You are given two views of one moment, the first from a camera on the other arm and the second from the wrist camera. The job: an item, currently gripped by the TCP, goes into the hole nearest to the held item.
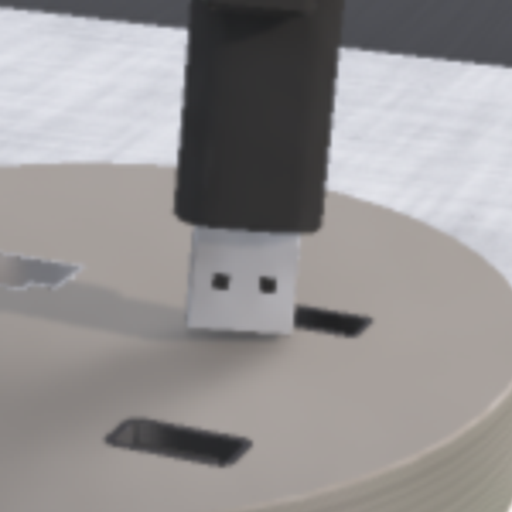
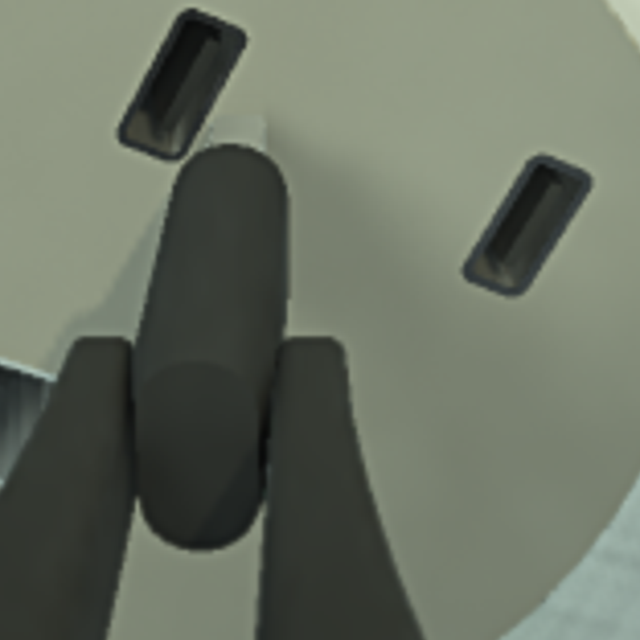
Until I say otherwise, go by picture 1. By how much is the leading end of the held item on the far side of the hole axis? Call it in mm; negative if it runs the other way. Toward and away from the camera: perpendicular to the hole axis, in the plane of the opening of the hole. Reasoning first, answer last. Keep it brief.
Picture 1: tip at (238, 328), hole at (310, 318)
Picture 2: tip at (240, 178), hole at (181, 87)
Let g be the gap along the axis, d the offset away from picture 1's camera, and s the offset to the right in picture 1
s ≈ -8.3 mm
In picture 1 it looks -1.2 mm out along the axis: 0.92 g + 0.39 d + 0.01 s = -1.2
In picture 2 it looks 3.4 mm across the axis (right is positive): -0.97 d + 0.25 s = 3.4
Solving: g = 1.2 mm, d = -5.6 mm
Final answer: -5.6
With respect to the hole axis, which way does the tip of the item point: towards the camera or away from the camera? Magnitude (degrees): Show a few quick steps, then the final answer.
If it were straight, the item would be seen about 67° from end-on
It's seen about 78° from end-on
Its back end leans 78 - 67 = 11° away from the camera, so its tip points towards the camera
Final answer: Towards, 11°
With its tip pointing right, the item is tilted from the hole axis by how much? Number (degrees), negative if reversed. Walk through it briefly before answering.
Tip at (238, 328)
30 mm back along its center line: (262, 63)
If it were straight, that would be at (238, 72)
The difference has a component of 23.2 px right
At about 9.16 px/mm, that's 23.2 / 9.16 = 2.5 mm
Its back end leans asin(2.5 / 30) = 5° that way, so its tip points left
Final answer: -5
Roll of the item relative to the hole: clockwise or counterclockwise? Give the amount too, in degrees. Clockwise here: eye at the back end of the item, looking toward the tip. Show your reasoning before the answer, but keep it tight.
Across its tip, its midline runs from (185, 324) to (290, 332)
Matched to the hole, that would run from (190, 319) to (286, 337)
So it's rolled about 28° counterclockwise
Final answer: Counterclockwise, 28°
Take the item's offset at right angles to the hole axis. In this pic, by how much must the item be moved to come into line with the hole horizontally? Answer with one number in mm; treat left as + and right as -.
-8.3 mm
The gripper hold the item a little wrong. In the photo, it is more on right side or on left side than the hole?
Left side
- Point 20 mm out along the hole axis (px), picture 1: (313, 154)
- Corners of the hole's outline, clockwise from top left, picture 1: (252, 317), (269, 302), (368, 319), (352, 335)
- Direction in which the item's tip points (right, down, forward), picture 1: [-0.11, 0.96, 0.26]
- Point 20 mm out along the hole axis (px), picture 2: (205, 201)
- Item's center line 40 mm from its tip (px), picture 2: (204, 415)
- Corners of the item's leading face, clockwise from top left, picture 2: (213, 114), (264, 114), (267, 240), (216, 240)
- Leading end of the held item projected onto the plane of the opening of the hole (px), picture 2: (239, 172)
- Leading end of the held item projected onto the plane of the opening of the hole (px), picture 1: (238, 337)
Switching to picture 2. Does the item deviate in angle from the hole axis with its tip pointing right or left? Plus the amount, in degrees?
Right, 9°
